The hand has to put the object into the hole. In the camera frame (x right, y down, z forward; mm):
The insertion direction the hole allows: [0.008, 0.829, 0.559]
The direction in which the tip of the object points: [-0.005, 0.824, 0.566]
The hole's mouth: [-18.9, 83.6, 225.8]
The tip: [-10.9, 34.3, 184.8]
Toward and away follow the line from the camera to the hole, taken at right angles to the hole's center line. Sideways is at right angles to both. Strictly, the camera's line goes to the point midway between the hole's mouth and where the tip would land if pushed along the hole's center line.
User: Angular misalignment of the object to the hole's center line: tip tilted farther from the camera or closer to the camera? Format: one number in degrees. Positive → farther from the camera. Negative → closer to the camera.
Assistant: 0.6
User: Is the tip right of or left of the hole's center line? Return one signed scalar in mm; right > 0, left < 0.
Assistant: 8
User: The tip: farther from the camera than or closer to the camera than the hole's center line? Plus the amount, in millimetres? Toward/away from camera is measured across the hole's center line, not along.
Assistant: 7 mm closer
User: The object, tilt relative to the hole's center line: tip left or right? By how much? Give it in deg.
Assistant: 0.7° left
